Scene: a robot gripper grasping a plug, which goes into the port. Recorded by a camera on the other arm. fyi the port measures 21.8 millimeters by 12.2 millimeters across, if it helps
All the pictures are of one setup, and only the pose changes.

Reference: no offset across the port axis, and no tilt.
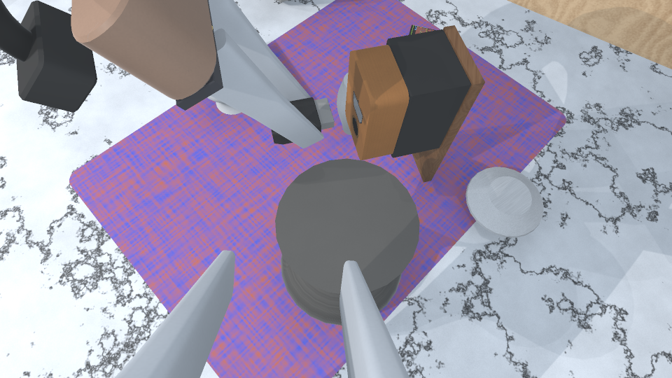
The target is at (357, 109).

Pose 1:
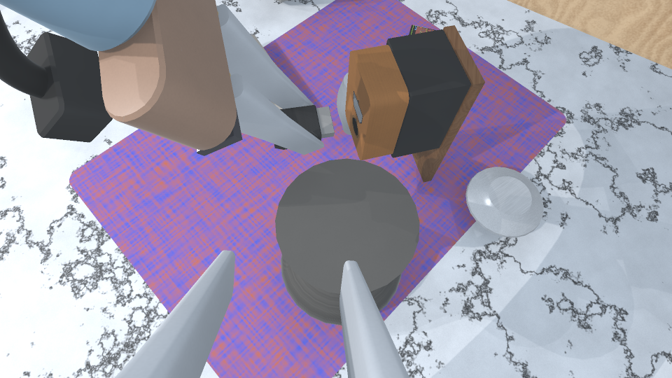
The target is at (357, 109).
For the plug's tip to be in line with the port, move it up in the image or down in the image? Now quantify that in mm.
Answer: 6 mm up
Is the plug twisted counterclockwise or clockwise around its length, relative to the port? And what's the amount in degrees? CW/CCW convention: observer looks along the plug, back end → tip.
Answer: 10 deg clockwise
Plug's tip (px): (331, 122)
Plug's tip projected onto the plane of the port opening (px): (356, 117)
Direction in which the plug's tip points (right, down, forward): [0.98, -0.16, 0.15]
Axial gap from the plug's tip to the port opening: 20 mm

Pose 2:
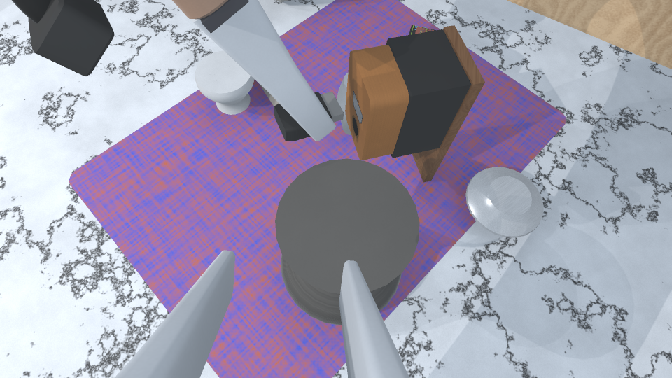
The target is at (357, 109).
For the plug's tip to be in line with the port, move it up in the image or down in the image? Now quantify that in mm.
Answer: 4 mm down
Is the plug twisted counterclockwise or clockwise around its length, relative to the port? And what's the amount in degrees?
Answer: 1 deg counterclockwise
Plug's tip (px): (337, 107)
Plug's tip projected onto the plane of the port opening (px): (356, 103)
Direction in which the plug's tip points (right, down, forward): [0.91, -0.31, 0.27]
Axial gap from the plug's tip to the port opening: 14 mm
